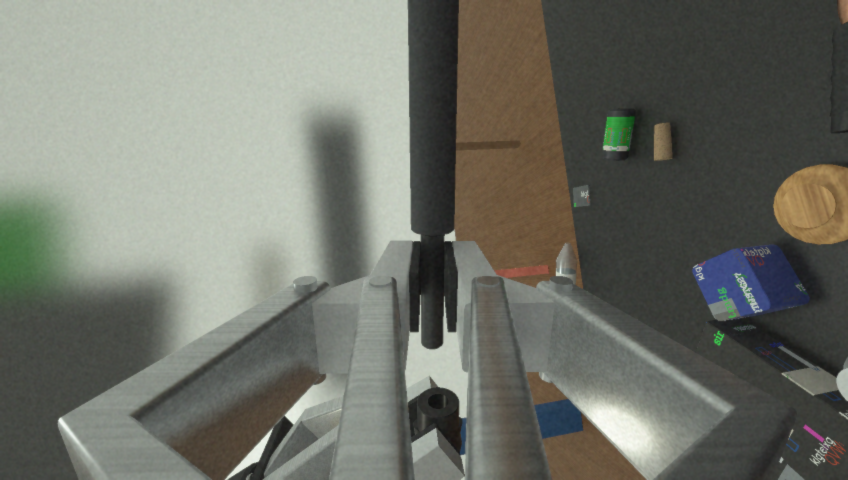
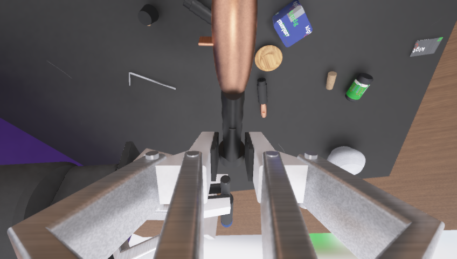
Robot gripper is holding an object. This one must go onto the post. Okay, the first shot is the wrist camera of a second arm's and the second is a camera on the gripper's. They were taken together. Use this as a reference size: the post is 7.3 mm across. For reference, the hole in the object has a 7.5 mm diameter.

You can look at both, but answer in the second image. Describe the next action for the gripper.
Shift the object 4.1 mm left and 2.5 mm toward the camera. Then push it straight on.
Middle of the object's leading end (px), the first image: (438, 401)
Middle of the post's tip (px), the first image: (432, 344)
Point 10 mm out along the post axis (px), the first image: (432, 371)
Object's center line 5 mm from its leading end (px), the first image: (438, 412)
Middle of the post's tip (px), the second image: (225, 179)
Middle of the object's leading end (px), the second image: (231, 156)
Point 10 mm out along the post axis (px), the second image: (225, 172)
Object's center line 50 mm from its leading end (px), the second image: (232, 91)
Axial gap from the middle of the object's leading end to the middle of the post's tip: 25.8 mm
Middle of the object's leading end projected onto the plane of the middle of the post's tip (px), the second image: (231, 175)
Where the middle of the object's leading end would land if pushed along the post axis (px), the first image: (438, 337)
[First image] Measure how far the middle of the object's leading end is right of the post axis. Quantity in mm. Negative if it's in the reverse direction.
2.1
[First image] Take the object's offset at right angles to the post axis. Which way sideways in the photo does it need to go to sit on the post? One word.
left
